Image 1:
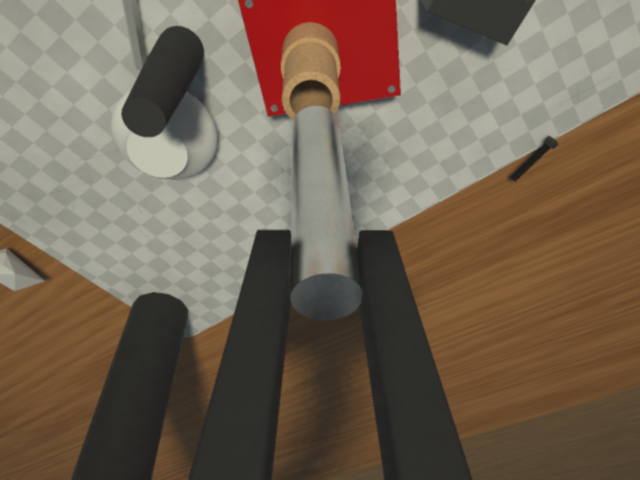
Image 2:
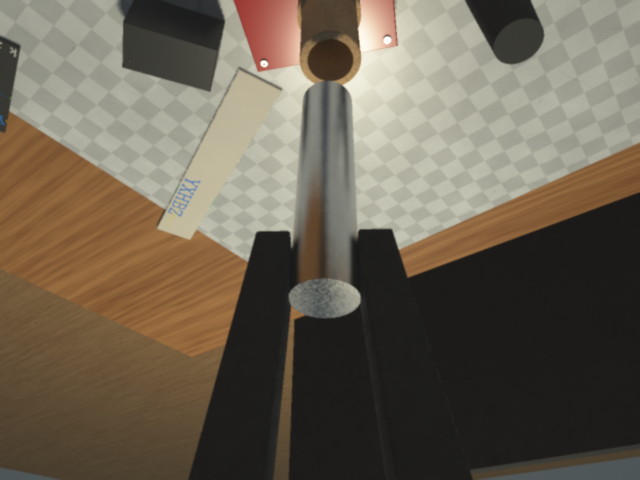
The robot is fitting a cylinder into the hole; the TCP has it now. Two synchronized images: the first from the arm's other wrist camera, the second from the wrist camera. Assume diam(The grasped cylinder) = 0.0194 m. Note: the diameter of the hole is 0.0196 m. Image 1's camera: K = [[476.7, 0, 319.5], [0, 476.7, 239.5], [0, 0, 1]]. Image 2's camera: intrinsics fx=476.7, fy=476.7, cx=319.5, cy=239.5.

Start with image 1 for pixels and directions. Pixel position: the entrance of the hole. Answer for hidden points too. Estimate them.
[311, 100]
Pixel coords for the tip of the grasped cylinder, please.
[315, 127]
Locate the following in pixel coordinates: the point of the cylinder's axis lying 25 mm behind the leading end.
[317, 161]
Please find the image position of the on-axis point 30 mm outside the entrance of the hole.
[311, 133]
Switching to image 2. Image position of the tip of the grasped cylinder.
[327, 103]
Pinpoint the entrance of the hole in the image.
[330, 61]
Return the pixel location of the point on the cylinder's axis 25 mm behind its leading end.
[326, 143]
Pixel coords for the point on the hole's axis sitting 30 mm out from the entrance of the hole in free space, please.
[331, 103]
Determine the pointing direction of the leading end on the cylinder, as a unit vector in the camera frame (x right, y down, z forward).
[0.02, -0.77, 0.64]
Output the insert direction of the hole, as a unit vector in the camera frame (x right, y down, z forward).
[0.00, -0.78, 0.62]
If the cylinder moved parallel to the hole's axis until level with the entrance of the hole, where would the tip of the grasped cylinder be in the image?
[326, 63]
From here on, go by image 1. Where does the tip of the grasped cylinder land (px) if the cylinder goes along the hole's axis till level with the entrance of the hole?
[314, 97]
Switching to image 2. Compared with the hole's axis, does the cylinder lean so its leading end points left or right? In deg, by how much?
1 degree right
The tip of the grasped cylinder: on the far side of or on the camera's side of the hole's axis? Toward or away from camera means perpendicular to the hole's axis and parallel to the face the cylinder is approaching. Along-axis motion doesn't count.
far side
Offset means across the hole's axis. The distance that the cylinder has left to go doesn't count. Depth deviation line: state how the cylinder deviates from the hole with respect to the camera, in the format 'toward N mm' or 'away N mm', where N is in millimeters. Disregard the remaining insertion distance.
away 1.3 mm
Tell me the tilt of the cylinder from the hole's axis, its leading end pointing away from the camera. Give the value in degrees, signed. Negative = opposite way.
+1
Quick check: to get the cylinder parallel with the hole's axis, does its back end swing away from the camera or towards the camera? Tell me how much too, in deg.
1 degree away
